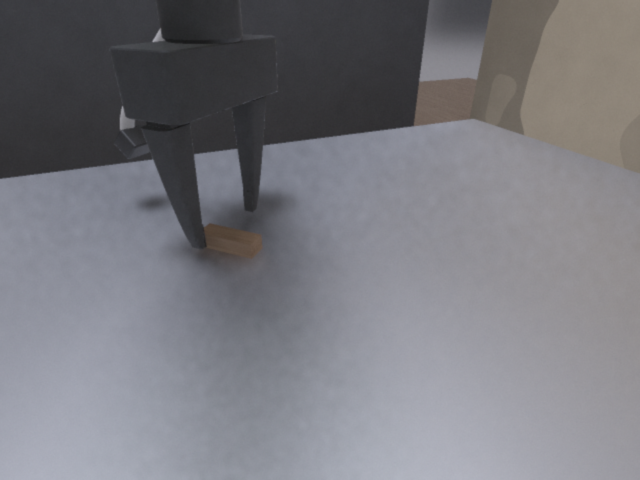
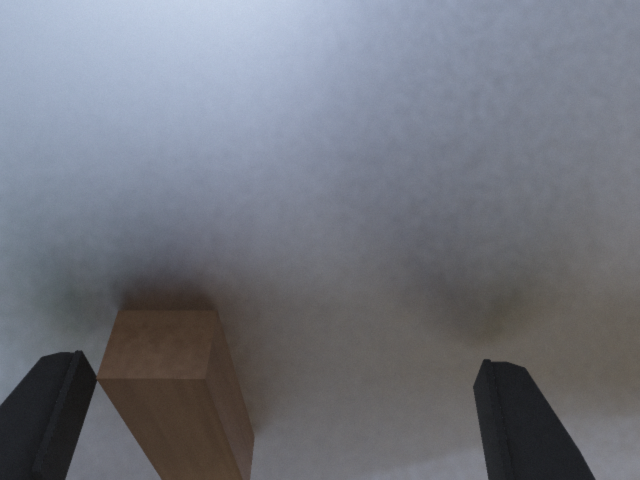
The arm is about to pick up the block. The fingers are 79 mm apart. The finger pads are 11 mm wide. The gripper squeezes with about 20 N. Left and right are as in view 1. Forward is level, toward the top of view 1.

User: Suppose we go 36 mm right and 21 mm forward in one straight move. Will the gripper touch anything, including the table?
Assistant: Yes.
